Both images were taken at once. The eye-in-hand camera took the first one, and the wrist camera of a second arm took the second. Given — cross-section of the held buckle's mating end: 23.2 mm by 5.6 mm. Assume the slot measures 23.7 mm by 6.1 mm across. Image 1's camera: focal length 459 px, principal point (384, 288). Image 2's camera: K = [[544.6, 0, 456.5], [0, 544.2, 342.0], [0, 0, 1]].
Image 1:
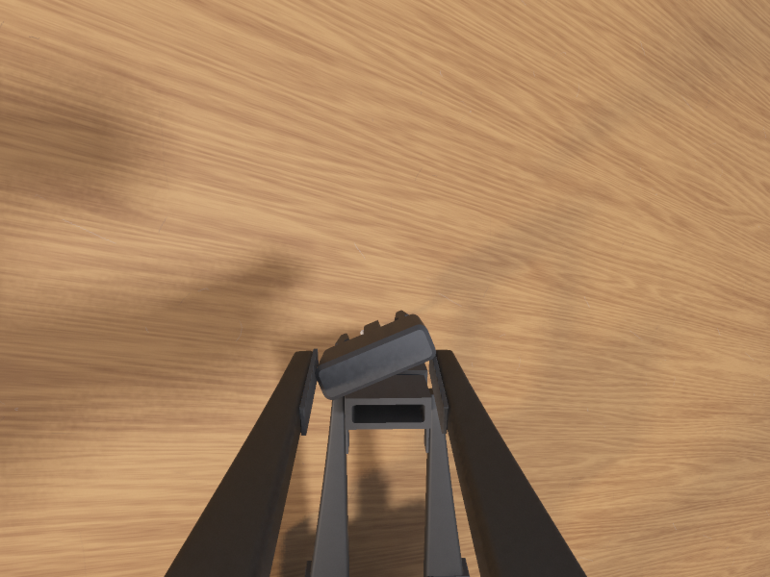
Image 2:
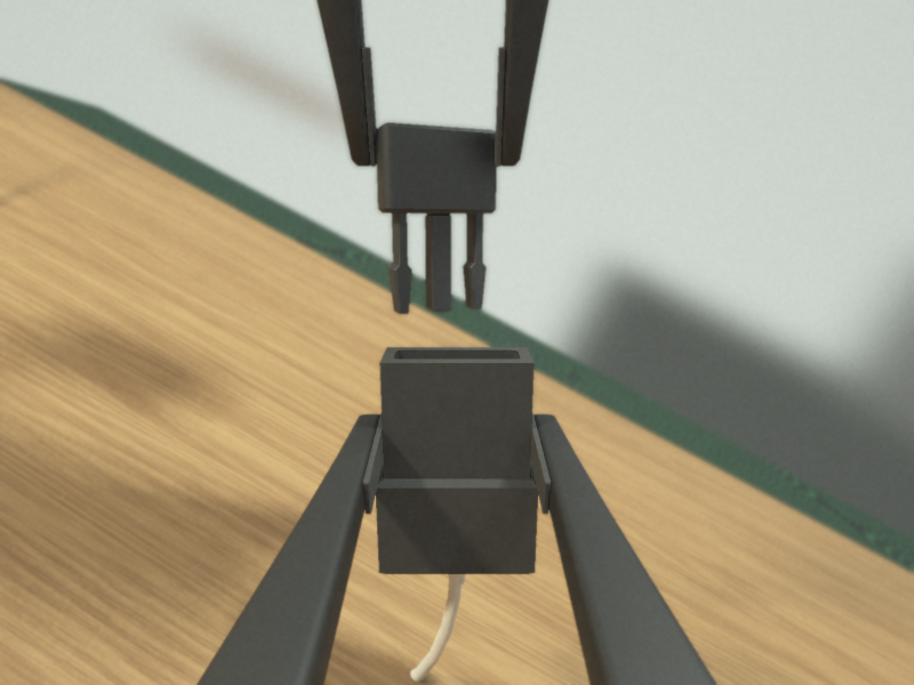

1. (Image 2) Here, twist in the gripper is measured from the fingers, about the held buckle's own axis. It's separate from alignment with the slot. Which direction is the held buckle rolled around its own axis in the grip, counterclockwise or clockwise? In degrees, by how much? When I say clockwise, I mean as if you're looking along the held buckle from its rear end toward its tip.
Counterclockwise, 22°

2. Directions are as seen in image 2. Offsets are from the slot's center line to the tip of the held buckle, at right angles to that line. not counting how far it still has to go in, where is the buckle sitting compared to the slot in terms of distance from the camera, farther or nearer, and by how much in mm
farther, 28.2 mm

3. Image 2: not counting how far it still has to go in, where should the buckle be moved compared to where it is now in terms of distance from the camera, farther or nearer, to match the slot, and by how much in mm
nearer, 28.2 mm

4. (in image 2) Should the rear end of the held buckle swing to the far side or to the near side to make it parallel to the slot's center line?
Near side

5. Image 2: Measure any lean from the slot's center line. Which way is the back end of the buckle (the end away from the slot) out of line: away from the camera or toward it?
Away from the camera

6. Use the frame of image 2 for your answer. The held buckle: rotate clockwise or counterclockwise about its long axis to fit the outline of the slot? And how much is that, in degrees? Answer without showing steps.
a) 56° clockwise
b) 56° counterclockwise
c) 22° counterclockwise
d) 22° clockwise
d

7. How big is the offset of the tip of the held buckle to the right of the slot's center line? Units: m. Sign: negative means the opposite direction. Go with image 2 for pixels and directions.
-0.0038

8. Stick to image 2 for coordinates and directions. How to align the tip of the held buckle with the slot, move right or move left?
Right
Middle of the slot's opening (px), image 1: (388, 413)
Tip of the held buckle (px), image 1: (374, 330)
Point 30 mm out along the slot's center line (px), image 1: (392, 459)
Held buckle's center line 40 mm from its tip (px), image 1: (375, 362)
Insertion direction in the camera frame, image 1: [-0.03, -0.13, 0.99]
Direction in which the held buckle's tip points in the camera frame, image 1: [-0.03, -0.09, 1.00]
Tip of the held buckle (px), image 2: (438, 310)
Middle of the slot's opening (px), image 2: (457, 354)
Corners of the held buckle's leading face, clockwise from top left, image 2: (393, 310), (473, 306), (483, 309), (399, 314)
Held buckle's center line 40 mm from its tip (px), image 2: (437, 132)
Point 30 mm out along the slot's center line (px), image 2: (457, 190)
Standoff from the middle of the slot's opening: 0.0028 m
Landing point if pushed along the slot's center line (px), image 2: (438, 321)
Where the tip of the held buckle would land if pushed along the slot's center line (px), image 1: (374, 328)
